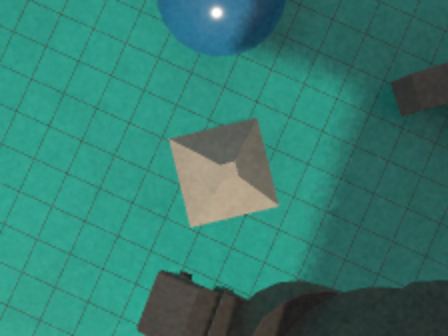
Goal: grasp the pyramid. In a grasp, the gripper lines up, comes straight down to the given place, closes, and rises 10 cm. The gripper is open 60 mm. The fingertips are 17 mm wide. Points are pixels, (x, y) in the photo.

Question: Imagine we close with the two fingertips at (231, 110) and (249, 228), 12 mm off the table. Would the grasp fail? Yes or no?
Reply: Yes
